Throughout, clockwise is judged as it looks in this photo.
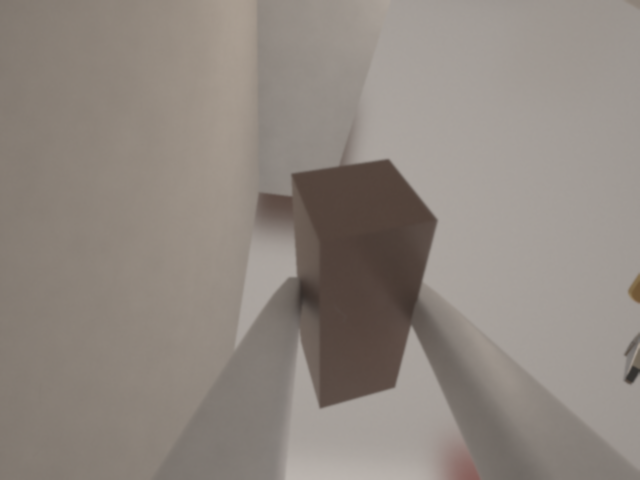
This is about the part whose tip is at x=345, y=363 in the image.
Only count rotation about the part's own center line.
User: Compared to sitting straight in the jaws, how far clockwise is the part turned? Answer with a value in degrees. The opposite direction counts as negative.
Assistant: -16
